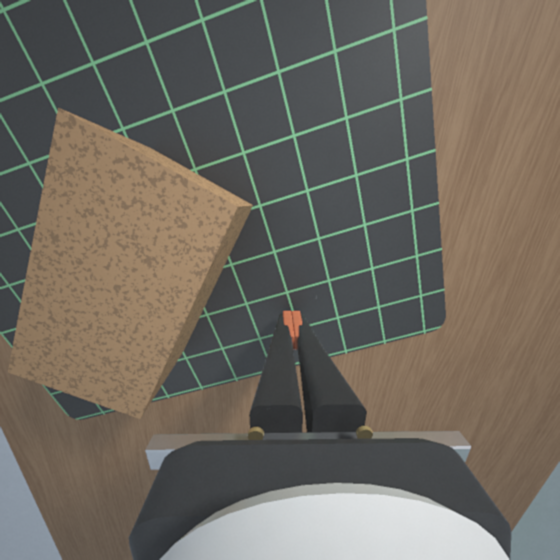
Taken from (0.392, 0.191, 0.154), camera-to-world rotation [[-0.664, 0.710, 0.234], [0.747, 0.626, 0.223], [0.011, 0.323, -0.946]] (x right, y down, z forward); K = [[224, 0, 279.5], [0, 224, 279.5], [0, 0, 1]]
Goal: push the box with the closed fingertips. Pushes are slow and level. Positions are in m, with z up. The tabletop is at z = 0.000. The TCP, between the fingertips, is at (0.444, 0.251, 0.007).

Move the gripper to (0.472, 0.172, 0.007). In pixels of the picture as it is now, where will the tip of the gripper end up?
(179, 275)

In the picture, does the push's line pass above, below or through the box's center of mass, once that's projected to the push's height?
Through it

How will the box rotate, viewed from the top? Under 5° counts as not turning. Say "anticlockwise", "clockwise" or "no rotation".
no rotation
